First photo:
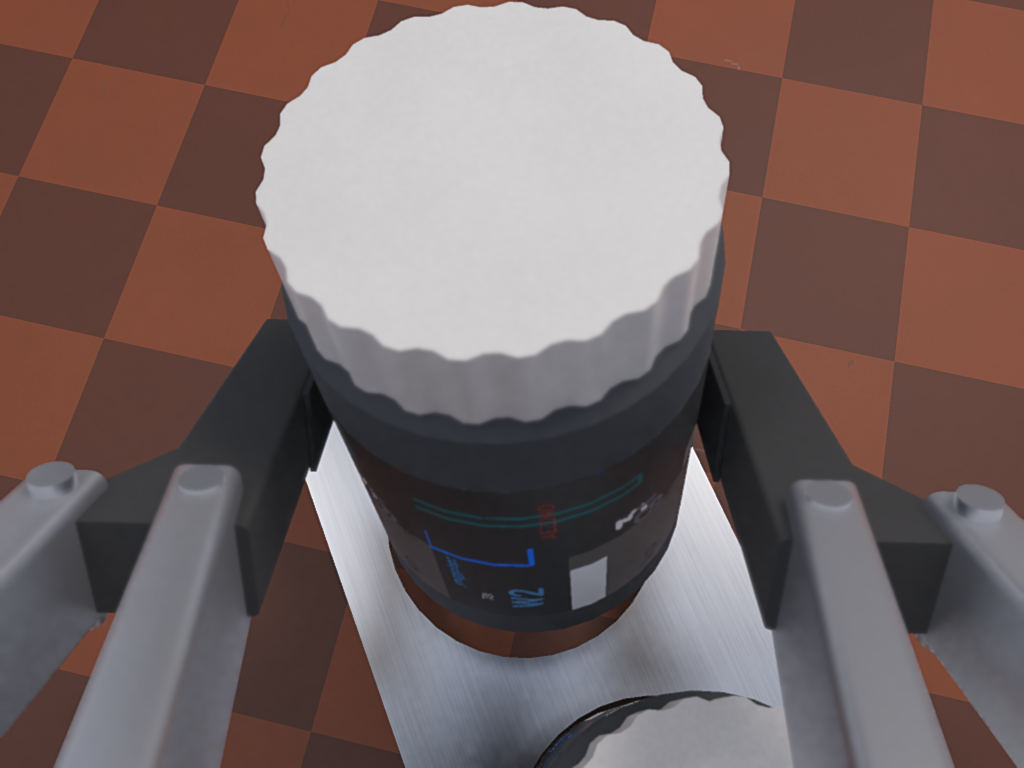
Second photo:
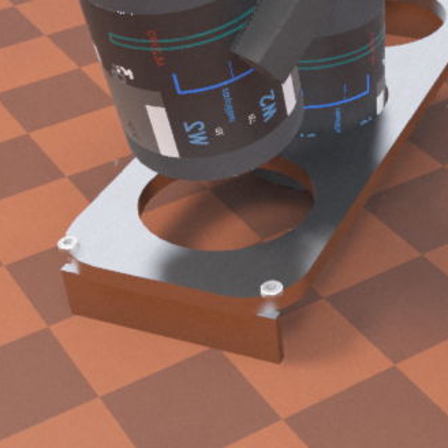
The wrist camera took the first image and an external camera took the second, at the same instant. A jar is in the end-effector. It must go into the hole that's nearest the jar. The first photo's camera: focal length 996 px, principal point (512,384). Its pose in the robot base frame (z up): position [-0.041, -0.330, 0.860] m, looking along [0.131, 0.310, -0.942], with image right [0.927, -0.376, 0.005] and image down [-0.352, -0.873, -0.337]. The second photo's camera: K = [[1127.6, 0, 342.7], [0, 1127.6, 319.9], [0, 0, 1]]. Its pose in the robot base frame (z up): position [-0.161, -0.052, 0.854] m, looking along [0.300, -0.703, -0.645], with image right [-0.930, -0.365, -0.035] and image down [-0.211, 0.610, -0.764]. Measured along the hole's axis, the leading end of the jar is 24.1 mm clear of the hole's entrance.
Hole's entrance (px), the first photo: (522,518)
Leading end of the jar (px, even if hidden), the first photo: (531,491)
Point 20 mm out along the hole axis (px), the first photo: (524,494)
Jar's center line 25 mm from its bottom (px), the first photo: (522,421)
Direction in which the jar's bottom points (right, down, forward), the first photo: [0.07, 0.51, 0.86]
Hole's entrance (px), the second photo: (226,197)
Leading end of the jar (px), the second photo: (216,123)
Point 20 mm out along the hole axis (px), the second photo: (219,137)
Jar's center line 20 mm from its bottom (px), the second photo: (201,66)
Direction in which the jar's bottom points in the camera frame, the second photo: [0.11, 0.63, 0.77]
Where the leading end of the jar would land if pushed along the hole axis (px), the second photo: (225,195)
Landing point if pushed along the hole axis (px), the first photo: (528,520)
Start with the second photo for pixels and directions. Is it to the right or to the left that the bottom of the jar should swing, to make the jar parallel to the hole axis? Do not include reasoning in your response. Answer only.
Left
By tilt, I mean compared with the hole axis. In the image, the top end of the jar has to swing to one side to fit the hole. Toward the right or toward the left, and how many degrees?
Toward the right, 6°
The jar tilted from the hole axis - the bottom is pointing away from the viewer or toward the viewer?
Away
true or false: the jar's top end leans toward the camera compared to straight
true
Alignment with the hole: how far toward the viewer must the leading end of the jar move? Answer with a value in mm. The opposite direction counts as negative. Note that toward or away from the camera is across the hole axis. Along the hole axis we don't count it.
1
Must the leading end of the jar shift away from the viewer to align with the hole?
No
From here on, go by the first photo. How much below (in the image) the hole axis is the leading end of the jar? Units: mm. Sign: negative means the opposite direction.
0
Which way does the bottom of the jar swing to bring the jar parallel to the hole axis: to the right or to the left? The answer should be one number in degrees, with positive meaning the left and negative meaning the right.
4
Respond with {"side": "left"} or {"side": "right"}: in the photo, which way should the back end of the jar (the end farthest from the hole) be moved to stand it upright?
{"side": "right"}
